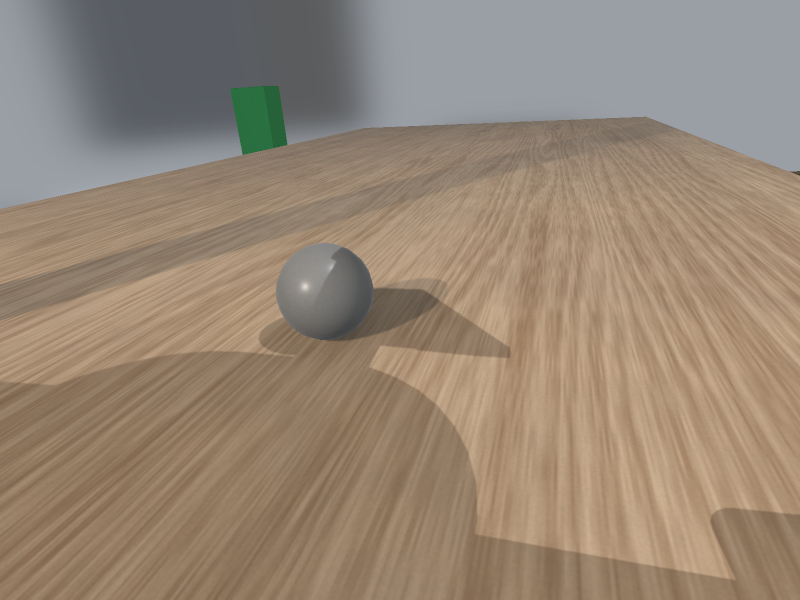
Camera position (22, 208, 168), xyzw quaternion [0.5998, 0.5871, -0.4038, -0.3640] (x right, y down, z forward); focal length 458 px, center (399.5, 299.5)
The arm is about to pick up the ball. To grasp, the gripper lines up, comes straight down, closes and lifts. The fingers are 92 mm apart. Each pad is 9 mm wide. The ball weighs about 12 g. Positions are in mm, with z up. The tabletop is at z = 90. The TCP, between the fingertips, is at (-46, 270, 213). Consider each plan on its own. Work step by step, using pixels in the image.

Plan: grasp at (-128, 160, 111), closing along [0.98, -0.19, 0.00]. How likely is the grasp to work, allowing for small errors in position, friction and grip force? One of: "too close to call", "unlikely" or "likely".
Open fingertips: (202, 342) and (326, 239)
Their height above the table: 21 mm
Way in: clear.
The fingers overlap it by 7 mm from their tips.
They only catch its edge, so the first finger pushes it aside.
Answer: unlikely

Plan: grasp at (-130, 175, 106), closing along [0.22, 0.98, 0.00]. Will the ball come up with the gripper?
Open fingertips: (213, 283) and (453, 293)
Their height above the table: 16 mm
Way in: clear.
The fingers overlap it by 17 mm from their tips.
Width at the pads: 32 mm
Once gripped, the pads press on it head-on.
Weight: about 12 g
Center of mass: (325, 291), 5 mm horizontally from the middle of where it's gripped
The pads can hold that.
Answer: Yes

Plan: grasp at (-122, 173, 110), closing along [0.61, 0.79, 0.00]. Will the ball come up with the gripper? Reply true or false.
Open fingertips: (238, 263) and (425, 318)
Their height above the table: 20 mm
Way in: clear.
The fingers overlap it by 14 mm from their tips.
Width at the pads: 32 mm
Once gripped, the pads press on it about 10° from head-on.
Weight: about 12 g
Center of mass: (325, 291), 3 mm horizontally from the middle of where it's gripped
The pads can hold that.
Answer: true
